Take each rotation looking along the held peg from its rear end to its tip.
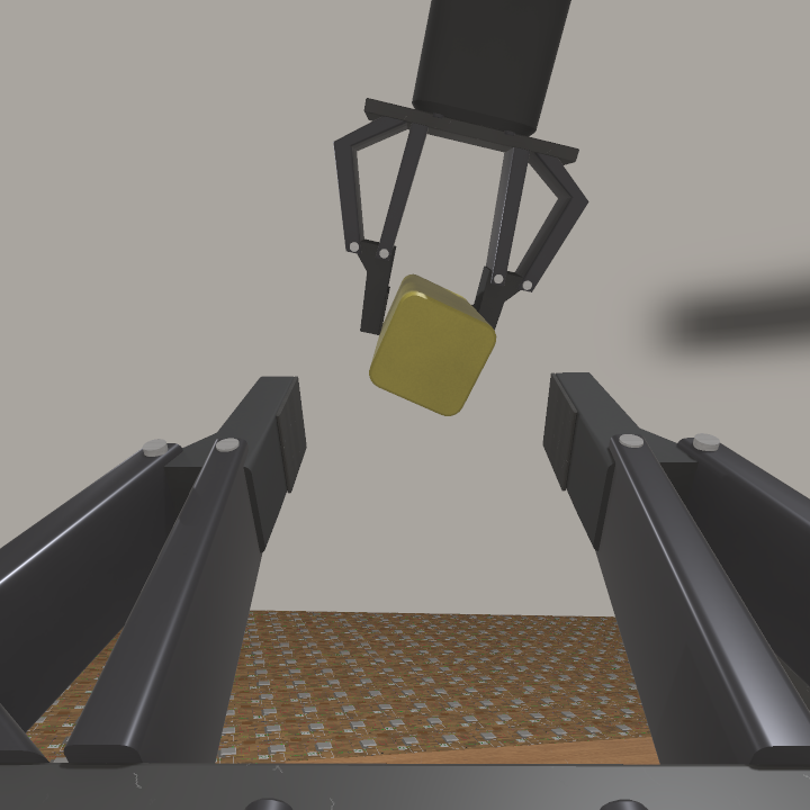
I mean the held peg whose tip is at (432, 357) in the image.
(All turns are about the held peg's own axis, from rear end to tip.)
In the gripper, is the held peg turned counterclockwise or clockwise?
counterclockwise
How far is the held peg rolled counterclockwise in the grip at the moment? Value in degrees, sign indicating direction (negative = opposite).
12.5
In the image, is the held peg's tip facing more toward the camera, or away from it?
toward
